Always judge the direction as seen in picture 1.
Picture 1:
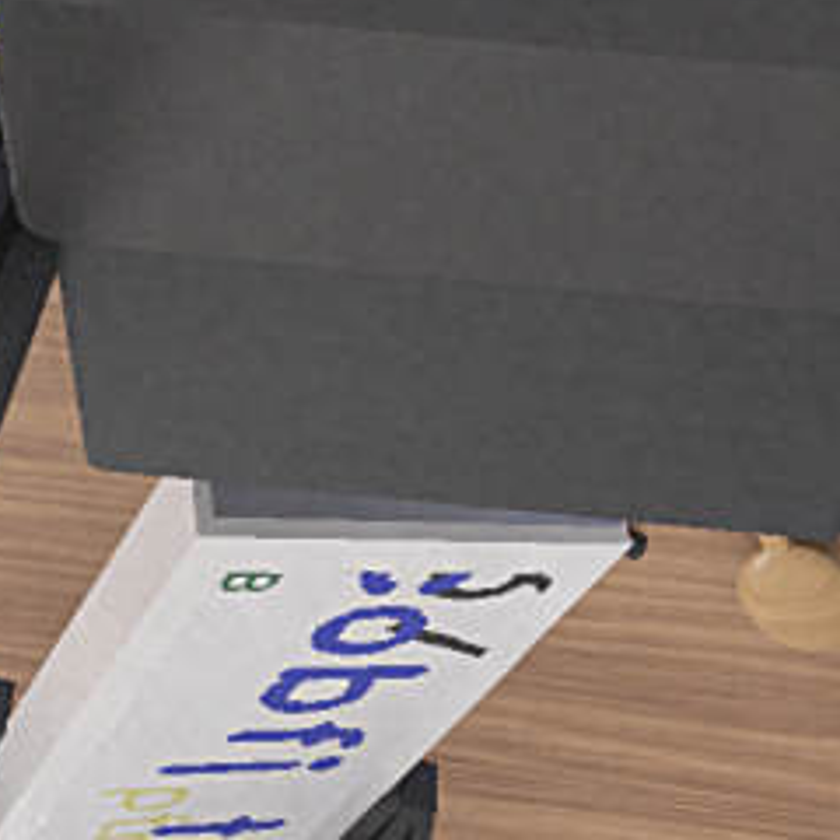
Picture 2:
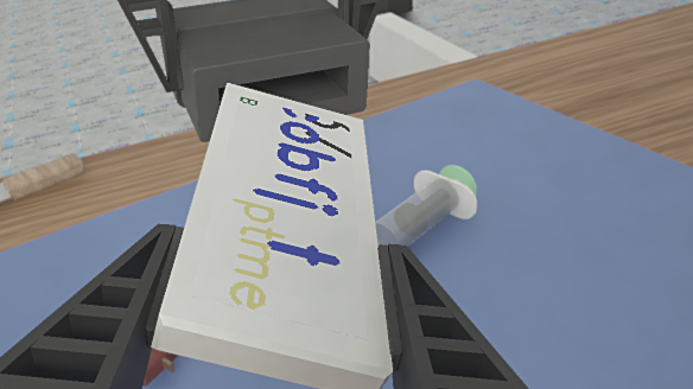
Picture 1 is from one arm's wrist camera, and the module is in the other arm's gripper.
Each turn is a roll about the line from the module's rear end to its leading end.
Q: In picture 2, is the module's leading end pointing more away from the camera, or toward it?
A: Away

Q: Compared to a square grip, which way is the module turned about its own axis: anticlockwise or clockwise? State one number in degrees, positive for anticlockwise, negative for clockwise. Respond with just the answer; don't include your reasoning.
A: +12
